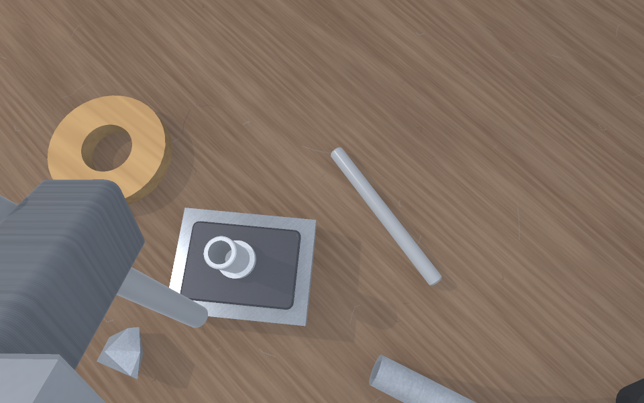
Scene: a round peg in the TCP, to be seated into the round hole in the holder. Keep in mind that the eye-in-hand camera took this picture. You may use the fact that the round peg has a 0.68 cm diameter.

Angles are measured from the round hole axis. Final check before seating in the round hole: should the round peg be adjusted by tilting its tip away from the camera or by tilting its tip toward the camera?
It should be adjusted by tilting its tip 14° away from the camera.
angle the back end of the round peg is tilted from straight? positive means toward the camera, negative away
-14°
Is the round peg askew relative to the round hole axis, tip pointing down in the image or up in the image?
down
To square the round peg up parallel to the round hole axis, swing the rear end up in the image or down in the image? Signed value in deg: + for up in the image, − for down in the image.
-15
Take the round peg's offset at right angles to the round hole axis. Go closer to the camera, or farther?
Closer.
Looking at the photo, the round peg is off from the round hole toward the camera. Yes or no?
No
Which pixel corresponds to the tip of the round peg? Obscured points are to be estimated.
(199, 317)
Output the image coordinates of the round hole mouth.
(219, 252)
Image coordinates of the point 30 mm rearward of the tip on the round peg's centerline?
(139, 288)
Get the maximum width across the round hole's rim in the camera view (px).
25 px
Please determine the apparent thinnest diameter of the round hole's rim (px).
23 px
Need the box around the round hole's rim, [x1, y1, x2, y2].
[207, 240, 231, 264]
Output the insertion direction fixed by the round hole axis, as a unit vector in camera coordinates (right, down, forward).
[0.00, 0.25, 0.97]
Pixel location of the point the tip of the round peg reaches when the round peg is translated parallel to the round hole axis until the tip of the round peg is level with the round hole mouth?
(201, 316)
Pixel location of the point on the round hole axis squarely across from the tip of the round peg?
(217, 251)
